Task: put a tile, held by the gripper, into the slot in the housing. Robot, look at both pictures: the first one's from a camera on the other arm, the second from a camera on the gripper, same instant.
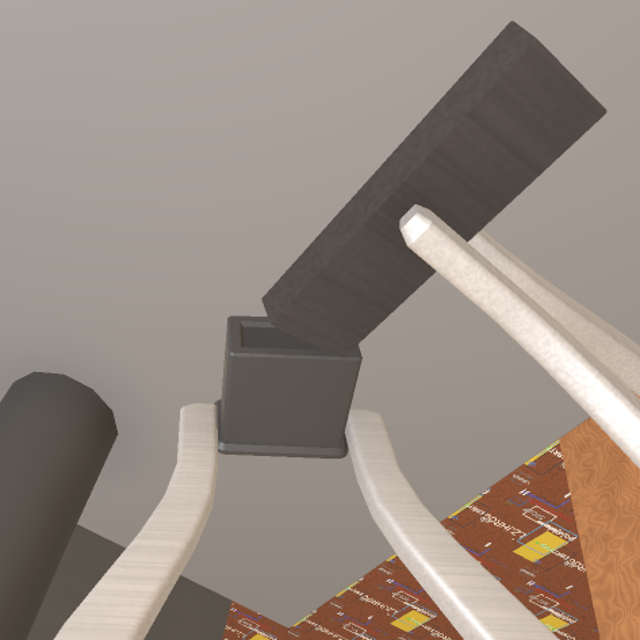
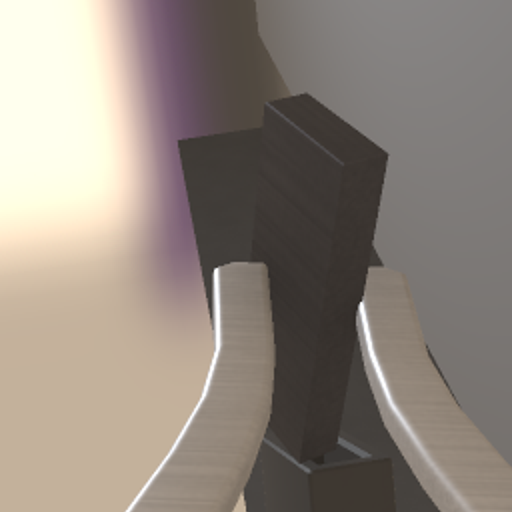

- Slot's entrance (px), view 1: (292, 335)
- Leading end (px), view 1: (302, 329)
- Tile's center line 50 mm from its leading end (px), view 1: (559, 68)
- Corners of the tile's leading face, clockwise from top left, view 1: (260, 299), (331, 334), (342, 358), (269, 324)
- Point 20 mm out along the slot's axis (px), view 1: (308, 233)
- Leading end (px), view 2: (286, 419)
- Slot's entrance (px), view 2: (321, 445)
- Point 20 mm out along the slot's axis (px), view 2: (310, 316)
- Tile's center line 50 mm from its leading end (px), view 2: (324, 127)
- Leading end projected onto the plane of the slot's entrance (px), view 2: (288, 451)
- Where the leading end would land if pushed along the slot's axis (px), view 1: (298, 353)

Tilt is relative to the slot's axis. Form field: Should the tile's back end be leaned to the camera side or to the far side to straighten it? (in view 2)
The back end should be leaned 32° to the far side.

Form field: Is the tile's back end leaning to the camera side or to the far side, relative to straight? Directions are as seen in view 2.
The back end leans 32° to the camera side.

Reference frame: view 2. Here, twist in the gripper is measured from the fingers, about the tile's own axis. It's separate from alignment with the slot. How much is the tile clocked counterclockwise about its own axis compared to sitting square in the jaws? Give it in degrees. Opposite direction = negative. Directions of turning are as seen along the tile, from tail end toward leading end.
29

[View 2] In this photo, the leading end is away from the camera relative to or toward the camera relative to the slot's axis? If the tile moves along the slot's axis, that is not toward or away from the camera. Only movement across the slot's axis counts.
Toward

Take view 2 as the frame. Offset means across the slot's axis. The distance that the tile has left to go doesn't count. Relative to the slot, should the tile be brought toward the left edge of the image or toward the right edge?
It should be brought toward the right edge.

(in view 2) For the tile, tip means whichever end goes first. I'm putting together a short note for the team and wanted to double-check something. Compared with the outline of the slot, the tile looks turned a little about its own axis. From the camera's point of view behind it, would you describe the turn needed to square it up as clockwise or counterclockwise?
Clockwise

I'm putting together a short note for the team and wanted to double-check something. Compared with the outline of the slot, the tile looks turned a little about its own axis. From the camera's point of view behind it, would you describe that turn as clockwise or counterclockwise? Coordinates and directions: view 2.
Counterclockwise

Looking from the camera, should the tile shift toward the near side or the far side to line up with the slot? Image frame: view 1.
Far side

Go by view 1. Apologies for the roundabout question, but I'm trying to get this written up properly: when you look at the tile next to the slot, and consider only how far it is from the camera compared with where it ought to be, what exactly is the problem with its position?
It's too close to the camera

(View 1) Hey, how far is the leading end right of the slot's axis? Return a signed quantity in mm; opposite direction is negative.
2

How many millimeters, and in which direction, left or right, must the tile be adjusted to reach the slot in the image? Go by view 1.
2 mm, left
